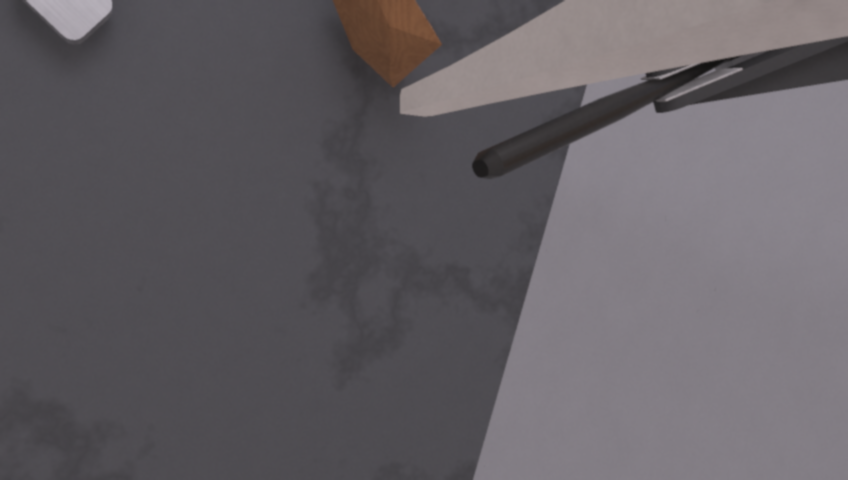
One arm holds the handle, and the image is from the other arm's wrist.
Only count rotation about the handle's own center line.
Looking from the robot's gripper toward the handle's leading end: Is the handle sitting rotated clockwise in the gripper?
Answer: yes
